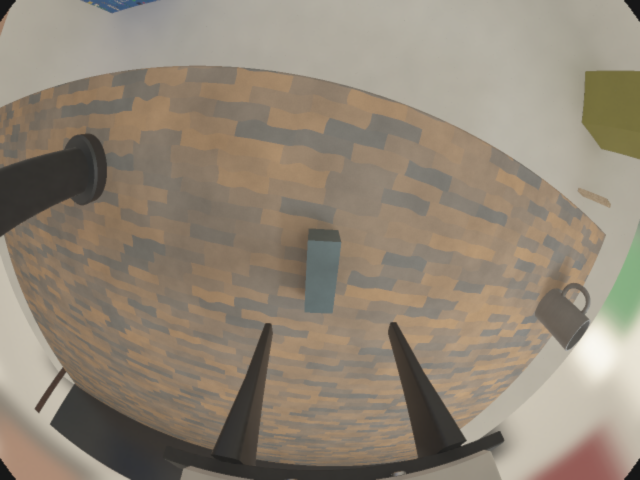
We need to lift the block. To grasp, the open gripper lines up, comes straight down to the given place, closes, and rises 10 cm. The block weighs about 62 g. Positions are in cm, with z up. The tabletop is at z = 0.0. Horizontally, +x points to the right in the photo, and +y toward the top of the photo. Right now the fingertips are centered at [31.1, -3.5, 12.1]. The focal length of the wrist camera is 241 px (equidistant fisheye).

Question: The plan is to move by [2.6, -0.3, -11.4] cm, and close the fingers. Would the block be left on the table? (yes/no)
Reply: yes
